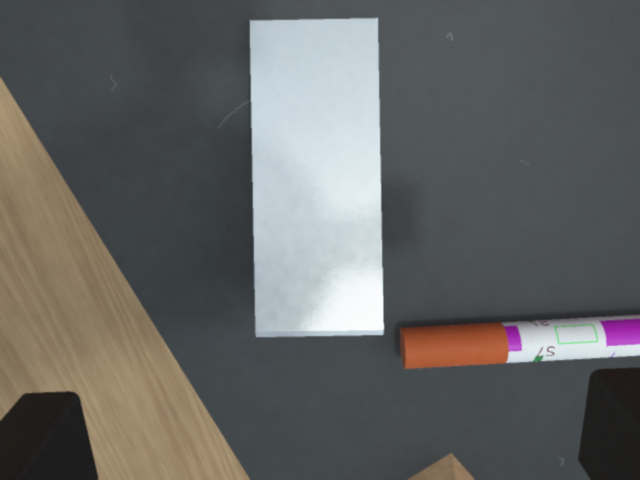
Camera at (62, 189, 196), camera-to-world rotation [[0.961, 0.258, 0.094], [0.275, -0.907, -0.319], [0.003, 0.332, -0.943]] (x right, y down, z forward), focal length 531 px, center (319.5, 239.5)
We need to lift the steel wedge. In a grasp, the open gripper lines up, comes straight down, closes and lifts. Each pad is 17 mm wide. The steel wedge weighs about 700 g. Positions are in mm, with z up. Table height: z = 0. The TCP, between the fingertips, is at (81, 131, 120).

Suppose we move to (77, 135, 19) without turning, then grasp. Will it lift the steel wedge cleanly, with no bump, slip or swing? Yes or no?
Yes

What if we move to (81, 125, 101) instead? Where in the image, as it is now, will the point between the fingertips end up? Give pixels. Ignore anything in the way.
(322, 389)

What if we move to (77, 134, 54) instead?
(315, 263)
